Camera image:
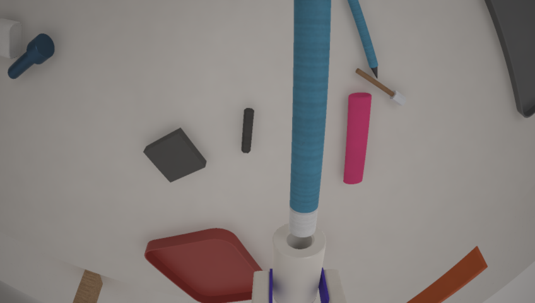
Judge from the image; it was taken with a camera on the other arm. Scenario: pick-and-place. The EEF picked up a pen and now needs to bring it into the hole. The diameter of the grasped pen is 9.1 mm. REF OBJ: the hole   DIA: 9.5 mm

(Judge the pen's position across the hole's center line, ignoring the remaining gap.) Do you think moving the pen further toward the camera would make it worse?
Yes
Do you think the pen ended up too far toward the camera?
Yes
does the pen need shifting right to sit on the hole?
no
